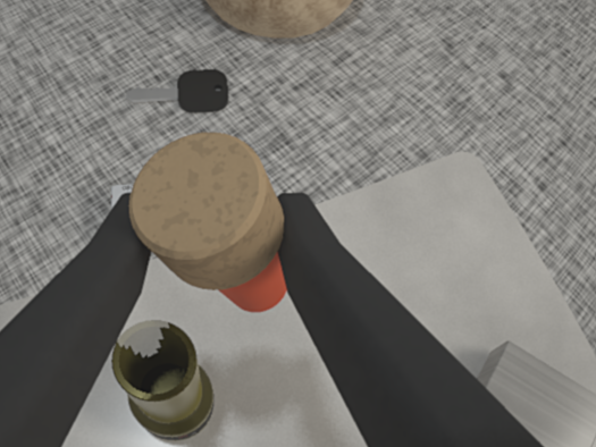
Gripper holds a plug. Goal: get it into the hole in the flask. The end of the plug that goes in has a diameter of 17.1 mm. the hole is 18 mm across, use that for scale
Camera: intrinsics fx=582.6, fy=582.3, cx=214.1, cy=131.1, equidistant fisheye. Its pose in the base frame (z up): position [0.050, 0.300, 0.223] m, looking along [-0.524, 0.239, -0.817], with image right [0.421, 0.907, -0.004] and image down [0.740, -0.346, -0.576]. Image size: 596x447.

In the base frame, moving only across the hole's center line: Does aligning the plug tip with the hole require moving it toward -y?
yes
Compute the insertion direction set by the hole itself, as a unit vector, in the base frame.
[0.00, 0.00, -1.00]
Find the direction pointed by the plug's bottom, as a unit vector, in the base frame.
[0.12, 0.26, -0.96]
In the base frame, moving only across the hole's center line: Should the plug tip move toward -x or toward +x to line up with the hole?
+x
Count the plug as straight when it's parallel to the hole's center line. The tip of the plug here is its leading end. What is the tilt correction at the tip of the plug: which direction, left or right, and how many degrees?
Left, 17°
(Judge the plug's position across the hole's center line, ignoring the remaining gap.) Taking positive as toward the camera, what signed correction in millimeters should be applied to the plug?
+11.9 mm
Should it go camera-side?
Yes.
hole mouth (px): (153, 359)
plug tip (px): (257, 282)
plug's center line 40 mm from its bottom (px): (205, 206)
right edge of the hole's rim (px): (189, 357)
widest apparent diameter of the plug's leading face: 62 px
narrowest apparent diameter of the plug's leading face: 56 px
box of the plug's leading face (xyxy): [227, 254, 288, 312]
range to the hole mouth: 15.2 cm
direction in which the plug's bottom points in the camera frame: [0.29, 0.55, 0.78]
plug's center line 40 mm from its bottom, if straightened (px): (272, 201)
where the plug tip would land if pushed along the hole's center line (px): (253, 308)
